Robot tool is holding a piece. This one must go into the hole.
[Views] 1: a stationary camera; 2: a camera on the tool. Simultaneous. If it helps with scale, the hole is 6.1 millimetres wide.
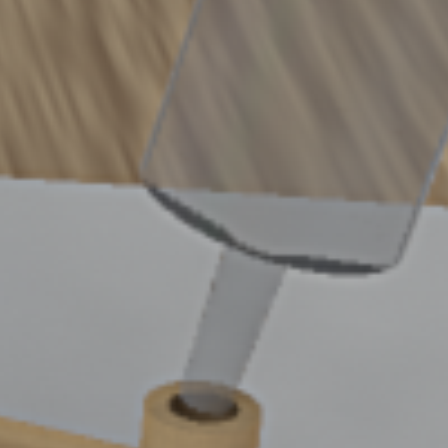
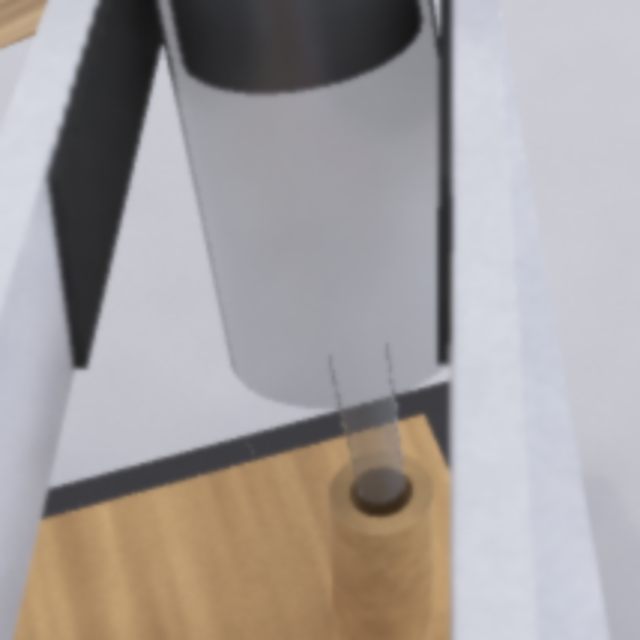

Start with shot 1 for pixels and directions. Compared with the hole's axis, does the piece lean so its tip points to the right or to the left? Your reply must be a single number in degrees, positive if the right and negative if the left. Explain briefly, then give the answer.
Tip at (203, 400)
30 mm back along its center line: (318, 80)
If it were straight, that would be at (240, 67)
The difference has a component of 78.8 px to the right
At about 12.37 px/mm, that's 78.8 / 12.37 = 6.4 mm
Its tail end leans asin(6.4 / 30) = 12° that way, so its tip points to the left
Final answer: -12
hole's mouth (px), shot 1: (203, 407)
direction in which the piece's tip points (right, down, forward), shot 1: [-0.27, 0.81, 0.52]
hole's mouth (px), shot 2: (381, 491)
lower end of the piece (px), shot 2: (382, 487)
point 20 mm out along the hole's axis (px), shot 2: (379, 340)
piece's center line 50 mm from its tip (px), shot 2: (300, 20)
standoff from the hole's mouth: 0.6 mm
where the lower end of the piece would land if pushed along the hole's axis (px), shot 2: (382, 491)
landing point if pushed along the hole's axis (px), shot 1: (202, 407)

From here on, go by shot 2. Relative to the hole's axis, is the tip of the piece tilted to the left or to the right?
right

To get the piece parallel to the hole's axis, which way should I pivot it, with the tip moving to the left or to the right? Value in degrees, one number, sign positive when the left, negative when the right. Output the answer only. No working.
7
